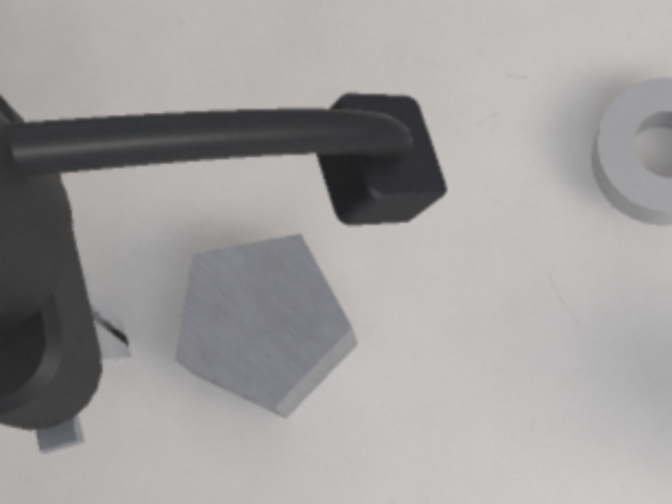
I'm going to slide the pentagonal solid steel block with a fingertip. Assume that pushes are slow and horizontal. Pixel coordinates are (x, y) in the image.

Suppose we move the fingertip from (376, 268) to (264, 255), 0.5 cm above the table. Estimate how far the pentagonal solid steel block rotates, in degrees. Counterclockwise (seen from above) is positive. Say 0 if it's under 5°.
31
